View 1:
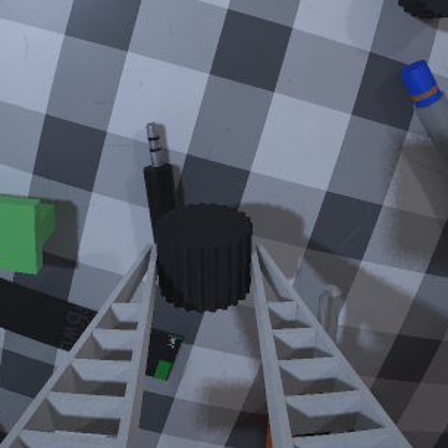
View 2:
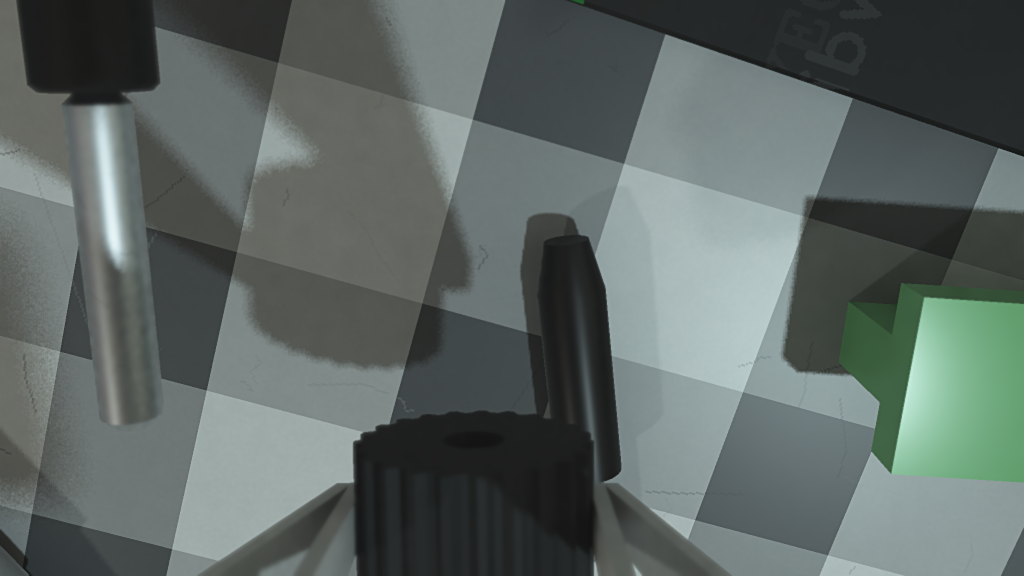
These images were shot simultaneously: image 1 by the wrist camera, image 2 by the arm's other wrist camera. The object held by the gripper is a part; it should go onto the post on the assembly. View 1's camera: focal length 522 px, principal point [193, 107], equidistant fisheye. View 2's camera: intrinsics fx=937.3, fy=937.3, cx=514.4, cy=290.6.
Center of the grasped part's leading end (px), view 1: [204, 285]
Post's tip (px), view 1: [330, 287]
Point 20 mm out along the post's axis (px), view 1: [336, 215]
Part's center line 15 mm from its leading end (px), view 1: [203, 234]
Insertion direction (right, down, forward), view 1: [0.01, 0.99, 0.13]
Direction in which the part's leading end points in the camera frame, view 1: [0.02, 0.96, 0.27]
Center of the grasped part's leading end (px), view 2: [473, 439]
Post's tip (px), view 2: [133, 424]
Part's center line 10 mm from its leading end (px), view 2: [475, 540]
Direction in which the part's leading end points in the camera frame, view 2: [-0.01, -0.99, -0.12]
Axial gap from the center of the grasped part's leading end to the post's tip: 1.8 mm
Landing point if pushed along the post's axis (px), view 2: [473, 422]
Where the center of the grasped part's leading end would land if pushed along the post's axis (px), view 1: [204, 291]

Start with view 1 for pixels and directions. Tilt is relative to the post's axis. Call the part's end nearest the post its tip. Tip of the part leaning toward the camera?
No

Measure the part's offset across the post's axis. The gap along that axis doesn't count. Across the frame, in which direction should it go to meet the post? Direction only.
right

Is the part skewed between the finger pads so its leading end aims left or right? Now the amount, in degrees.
Right, 1°

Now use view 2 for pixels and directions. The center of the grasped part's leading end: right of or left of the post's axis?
Right

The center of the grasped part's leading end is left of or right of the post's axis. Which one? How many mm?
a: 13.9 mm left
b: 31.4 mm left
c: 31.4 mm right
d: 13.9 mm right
c
